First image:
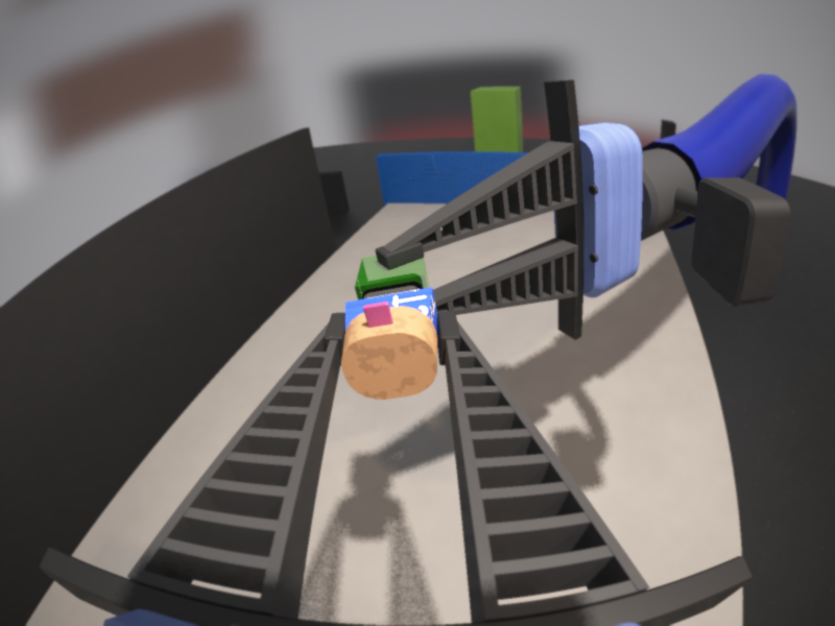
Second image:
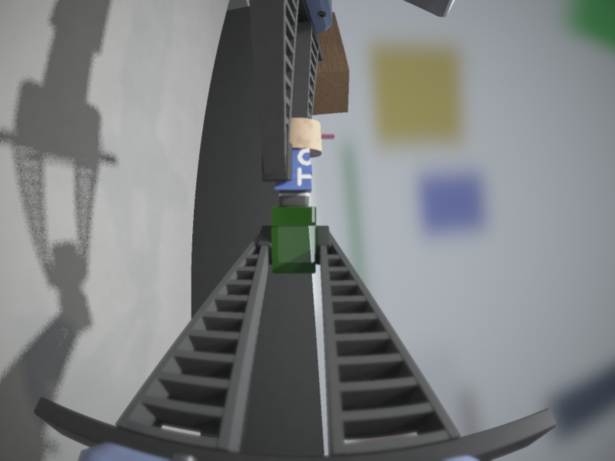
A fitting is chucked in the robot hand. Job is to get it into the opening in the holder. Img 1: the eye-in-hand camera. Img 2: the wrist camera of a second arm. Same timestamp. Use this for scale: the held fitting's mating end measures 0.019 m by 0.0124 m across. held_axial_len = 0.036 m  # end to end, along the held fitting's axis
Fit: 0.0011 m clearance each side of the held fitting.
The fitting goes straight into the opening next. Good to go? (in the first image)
Yes. It's lined up and straight, so slide it straight in.
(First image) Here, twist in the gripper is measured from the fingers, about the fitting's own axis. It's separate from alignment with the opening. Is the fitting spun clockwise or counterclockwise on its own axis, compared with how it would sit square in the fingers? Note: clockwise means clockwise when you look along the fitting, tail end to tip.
counterclockwise
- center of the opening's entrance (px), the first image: [394, 303]
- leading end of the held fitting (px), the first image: [393, 304]
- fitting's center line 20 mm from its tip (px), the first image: [391, 336]
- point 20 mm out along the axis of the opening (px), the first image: [393, 335]
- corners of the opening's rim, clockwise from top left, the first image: [360, 290], [420, 279], [428, 316], [370, 325]
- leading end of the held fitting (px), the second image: [294, 206]
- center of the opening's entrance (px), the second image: [295, 206]
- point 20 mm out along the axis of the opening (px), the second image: [295, 160]
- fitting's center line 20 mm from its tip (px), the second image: [294, 160]
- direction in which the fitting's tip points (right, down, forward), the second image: [0.00, 1.00, 0.09]
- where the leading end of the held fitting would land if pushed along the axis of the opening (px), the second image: [294, 206]
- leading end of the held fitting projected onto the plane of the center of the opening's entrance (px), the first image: [393, 303]
